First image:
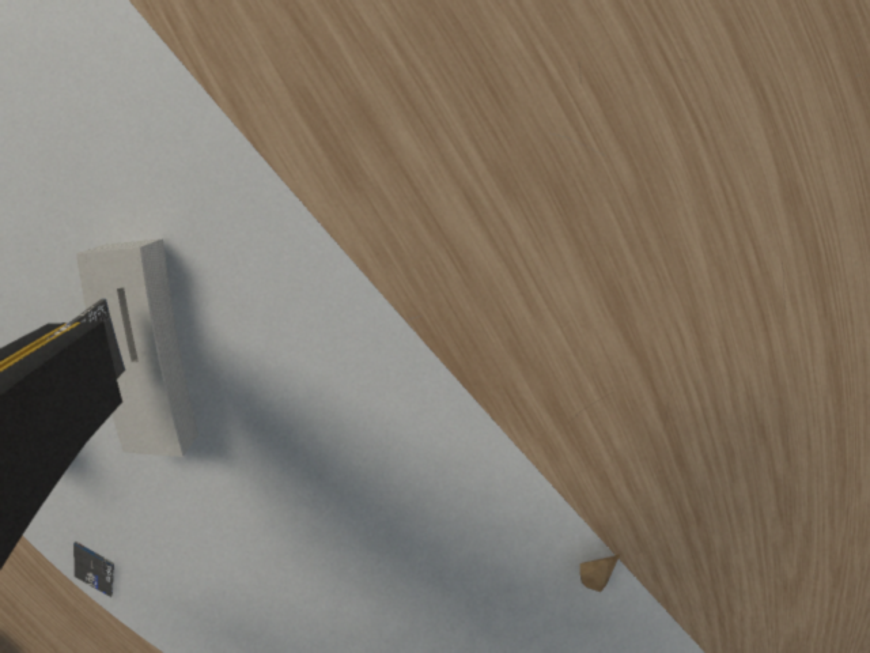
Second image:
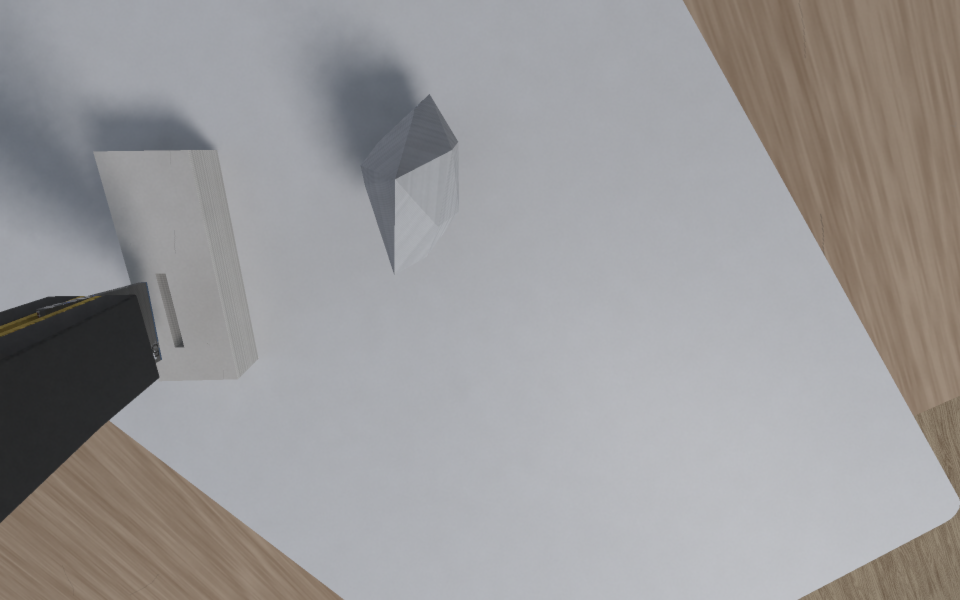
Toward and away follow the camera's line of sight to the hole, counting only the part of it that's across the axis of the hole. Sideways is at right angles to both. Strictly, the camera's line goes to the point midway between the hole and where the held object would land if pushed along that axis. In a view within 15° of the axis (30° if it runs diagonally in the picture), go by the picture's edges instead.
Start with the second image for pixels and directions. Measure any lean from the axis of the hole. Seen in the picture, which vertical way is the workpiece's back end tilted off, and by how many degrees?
Up, 4.9°
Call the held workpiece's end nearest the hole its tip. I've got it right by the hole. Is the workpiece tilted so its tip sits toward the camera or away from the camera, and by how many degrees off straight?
Tip away from the camera, 3.1°
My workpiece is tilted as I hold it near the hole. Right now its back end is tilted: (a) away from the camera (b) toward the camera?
b
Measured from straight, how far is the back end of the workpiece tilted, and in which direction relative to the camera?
3.1°, toward the camera
